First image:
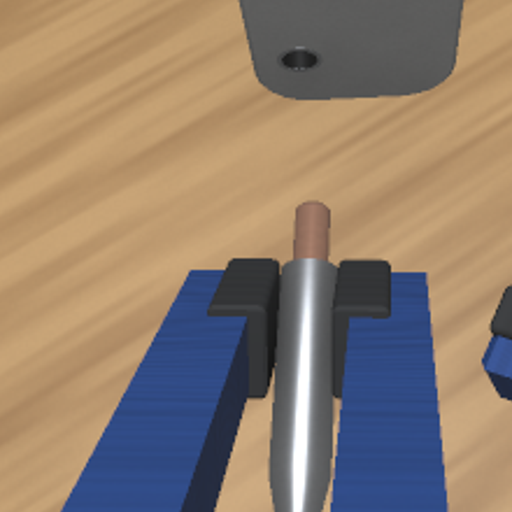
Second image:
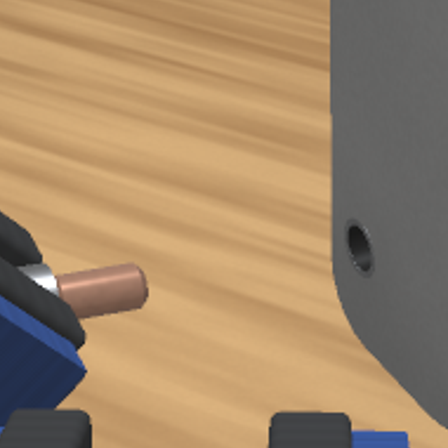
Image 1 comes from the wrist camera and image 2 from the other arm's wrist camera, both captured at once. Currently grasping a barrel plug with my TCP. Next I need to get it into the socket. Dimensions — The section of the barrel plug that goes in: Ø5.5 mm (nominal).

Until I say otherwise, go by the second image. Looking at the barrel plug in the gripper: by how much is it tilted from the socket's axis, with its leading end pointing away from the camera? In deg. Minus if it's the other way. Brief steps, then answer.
Leading end at [142, 284]
10 mm back along its center line: [59, 299]
If it were straight, that would be at [62, 308]
The difference has a component of 0.1 px farther from the camera
At about 2.09 px/mm, that's 0.1 / 2.09 = 0.0 mm
Its rear end leans asin(0.0 / 10) = 0° that way
=> 0
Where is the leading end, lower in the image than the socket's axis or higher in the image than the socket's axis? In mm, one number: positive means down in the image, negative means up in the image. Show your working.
Leading end at [142, 284], socket at [359, 248]
Gap along the axis ≈ 30.0 mm
Pushed straight in, it lands at [366, 217]
Its miss has a component of 27.2 px up in the image
Scale that way ≈ 8.0 px/mm
Offset = 27.2 / 8.0 = 3.4 mm
=> -3.4
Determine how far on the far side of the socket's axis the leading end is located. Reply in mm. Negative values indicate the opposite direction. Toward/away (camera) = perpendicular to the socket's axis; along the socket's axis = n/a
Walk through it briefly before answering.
The second image: leading end at [142, 284], socket at [359, 248]
The first image: leading end at [313, 206], socket at [299, 60]
Let g be the gap along the axis, d the offset away from the second image's camera, and s the offset downward in the second image
s ≈ -3.4 mm
In the second image it looks 25.4 mm out along the axis: 0.91 g + 0.41 d = 25.4
In the first image it looks 1.4 mm across the axis (right is positive): -0.77 d + 0.64 s = 1.4
Solving: g = 30.0 mm, d = -4.6 mm
=> -4.6
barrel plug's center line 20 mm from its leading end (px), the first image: [307, 325]
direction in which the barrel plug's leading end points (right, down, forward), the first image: [0.00, -0.89, 0.46]
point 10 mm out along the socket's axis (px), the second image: [289, 269]
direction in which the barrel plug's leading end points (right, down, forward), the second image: [0.91, -0.18, 0.38]
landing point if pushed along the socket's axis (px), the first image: [307, 42]
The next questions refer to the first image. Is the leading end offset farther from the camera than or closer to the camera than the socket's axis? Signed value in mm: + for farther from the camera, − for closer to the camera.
-5.6
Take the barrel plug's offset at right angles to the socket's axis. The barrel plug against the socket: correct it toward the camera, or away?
away
